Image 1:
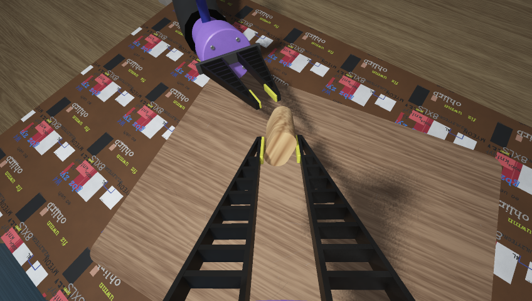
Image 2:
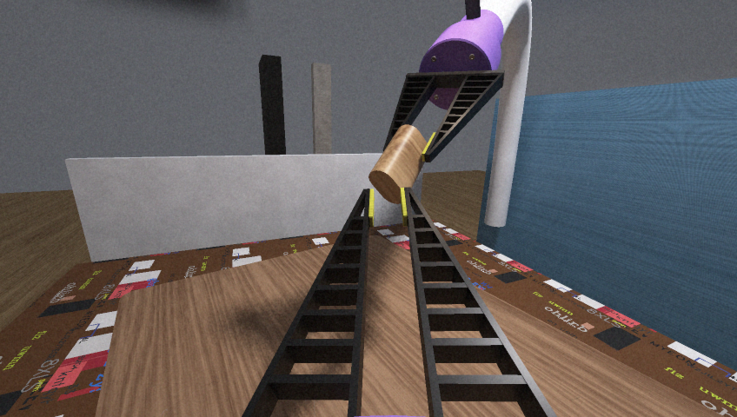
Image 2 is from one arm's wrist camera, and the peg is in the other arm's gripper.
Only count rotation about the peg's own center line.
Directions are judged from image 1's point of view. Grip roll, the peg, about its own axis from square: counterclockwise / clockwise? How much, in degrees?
28° clockwise
